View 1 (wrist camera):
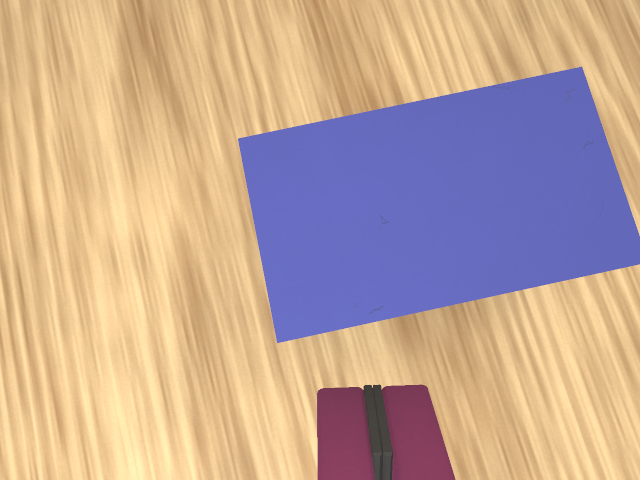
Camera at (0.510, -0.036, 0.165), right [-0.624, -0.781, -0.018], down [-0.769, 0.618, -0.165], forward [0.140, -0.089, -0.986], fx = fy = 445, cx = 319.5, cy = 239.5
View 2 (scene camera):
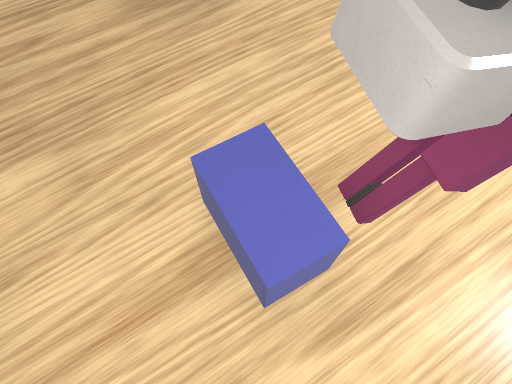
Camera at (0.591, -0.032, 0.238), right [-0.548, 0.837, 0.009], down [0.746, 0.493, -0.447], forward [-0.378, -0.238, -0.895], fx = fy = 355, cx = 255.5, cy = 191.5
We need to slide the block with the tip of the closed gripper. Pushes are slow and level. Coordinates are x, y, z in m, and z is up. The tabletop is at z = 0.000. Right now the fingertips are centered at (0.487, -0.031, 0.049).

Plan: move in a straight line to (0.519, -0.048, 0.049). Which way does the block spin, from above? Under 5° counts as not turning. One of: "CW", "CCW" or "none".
CW

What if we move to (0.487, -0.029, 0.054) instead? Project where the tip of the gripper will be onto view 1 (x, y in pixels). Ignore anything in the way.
(368, 413)

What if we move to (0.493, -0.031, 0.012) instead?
(349, 366)

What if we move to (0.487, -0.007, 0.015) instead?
(305, 430)
